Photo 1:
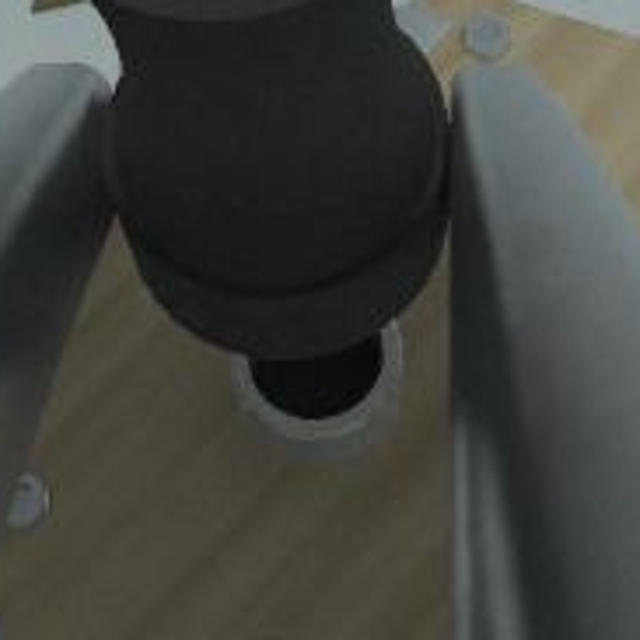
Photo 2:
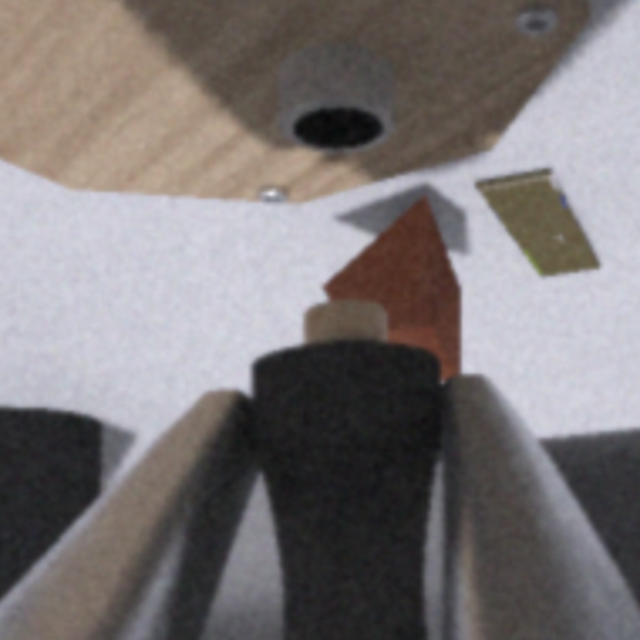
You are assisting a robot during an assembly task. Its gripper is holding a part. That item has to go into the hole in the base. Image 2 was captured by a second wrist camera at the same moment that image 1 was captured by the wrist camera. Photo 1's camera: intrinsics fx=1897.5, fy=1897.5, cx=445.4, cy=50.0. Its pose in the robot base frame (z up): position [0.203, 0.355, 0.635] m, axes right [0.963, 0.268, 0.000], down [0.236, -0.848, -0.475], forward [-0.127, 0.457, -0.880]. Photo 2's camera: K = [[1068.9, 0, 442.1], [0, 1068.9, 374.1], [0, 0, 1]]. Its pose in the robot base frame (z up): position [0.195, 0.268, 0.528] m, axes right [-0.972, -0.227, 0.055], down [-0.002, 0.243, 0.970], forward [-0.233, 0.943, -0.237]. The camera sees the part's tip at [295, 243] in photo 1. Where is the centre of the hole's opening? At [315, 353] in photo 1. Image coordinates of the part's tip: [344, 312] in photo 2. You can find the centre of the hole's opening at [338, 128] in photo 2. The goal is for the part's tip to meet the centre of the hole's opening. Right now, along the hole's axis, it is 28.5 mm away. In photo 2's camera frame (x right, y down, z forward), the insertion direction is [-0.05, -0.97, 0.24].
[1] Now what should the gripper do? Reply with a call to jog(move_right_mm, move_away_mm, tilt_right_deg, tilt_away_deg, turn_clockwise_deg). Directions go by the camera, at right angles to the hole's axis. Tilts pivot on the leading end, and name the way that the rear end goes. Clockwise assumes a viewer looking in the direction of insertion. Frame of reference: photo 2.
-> jog(0.0, 0.1, 0, 0, 0)
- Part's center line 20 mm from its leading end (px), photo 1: [277, 143]
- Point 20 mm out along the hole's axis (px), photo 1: [302, 279]
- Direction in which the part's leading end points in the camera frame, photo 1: [0.00, 0.47, 0.88]
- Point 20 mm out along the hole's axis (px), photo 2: [342, 255]
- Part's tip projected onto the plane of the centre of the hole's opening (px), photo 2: [338, 128]
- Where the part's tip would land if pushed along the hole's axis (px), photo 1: [315, 354]
